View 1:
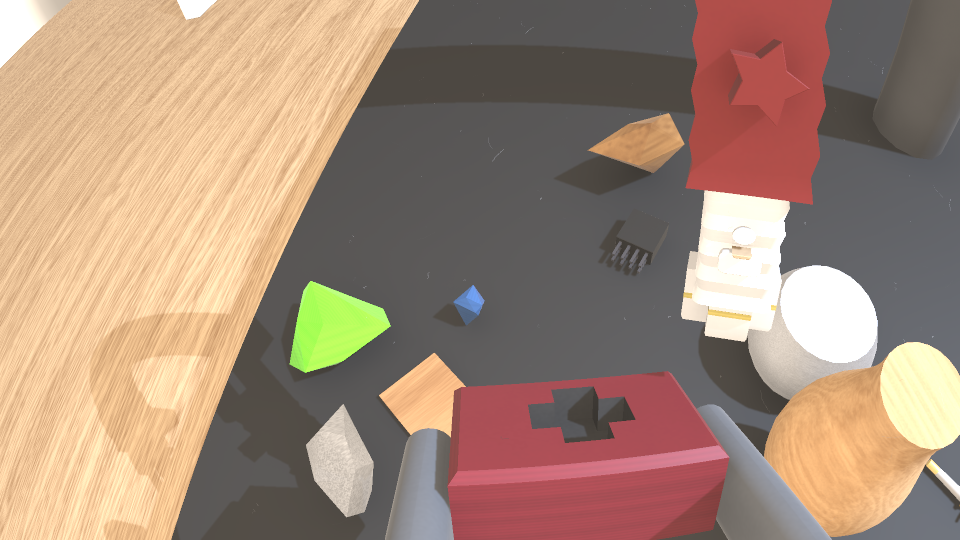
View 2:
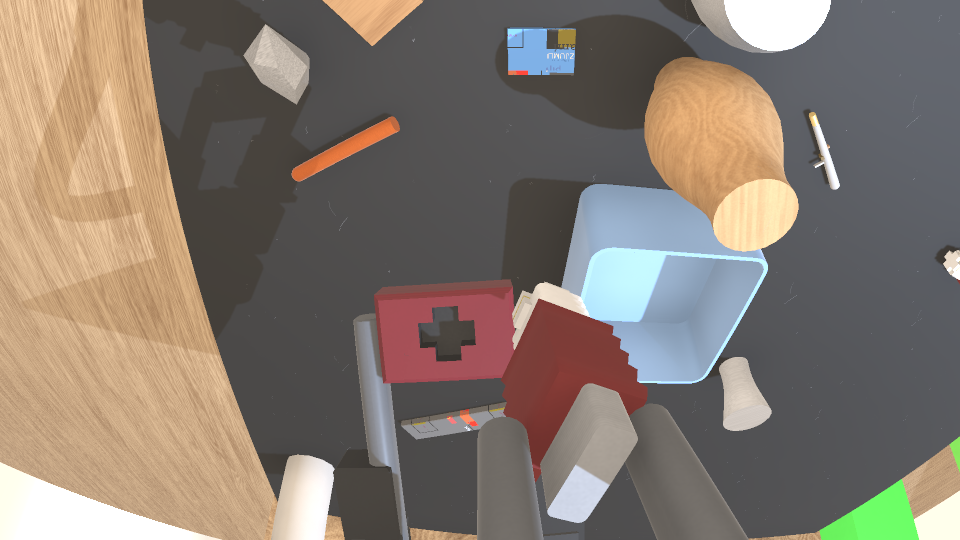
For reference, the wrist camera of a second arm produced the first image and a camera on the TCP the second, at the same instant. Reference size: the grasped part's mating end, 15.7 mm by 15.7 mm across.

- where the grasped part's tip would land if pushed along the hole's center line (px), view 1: (719, 374)
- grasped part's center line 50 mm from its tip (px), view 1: (756, 9)
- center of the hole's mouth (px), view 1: (580, 412)
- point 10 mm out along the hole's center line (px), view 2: (444, 343)
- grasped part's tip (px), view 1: (726, 315)

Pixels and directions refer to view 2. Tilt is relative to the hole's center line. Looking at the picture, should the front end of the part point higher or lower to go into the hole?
lower
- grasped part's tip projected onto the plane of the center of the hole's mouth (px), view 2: (540, 303)

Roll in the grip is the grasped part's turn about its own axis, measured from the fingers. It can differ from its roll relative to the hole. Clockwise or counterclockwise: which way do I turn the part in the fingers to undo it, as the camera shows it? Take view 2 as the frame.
counterclockwise

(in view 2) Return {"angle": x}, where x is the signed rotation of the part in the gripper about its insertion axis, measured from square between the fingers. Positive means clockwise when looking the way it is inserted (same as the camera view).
{"angle": 25}
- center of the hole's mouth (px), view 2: (446, 334)

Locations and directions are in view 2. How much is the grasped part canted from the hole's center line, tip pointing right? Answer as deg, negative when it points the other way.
0
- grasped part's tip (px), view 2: (544, 311)
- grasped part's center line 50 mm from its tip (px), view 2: (574, 415)
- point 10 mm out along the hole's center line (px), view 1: (581, 355)

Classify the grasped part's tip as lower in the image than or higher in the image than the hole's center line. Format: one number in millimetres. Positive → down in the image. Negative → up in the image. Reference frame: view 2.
-9.1

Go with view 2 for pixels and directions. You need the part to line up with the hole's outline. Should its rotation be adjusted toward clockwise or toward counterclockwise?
It should be adjusted toward counterclockwise.

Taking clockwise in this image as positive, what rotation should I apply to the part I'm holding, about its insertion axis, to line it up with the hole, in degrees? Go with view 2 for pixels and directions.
-25°
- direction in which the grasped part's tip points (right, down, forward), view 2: [0.00, -0.30, 0.95]
